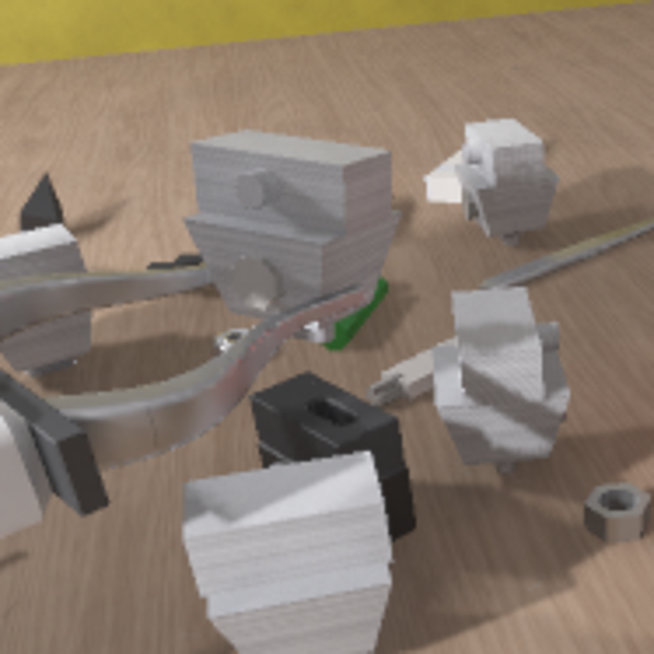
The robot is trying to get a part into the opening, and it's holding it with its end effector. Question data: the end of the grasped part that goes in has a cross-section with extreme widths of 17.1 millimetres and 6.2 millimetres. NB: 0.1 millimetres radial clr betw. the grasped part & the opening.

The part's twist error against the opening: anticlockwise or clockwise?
The twist error is anticlockwise.
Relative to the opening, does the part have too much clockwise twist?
No.
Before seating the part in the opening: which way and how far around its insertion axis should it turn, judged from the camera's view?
clockwise 23°
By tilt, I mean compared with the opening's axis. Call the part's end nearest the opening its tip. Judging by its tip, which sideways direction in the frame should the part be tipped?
Right
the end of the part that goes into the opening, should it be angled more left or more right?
right
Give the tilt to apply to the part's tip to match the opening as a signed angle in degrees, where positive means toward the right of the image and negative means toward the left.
+7°
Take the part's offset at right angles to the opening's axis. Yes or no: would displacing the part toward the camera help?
Yes
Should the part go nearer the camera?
Yes
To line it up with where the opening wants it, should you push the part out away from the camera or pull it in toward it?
Pull in
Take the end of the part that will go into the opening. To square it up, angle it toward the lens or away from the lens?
Away from the lens
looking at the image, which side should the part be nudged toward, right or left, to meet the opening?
right
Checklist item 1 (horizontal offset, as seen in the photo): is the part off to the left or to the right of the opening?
Left
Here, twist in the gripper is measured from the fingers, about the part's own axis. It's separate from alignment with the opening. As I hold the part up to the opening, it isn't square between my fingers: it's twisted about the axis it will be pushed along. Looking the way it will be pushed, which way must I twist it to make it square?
Clockwise
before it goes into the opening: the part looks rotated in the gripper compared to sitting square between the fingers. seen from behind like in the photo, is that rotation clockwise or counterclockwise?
counterclockwise
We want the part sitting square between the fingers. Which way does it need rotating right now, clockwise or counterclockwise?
It needs rotating clockwise, by 23°.
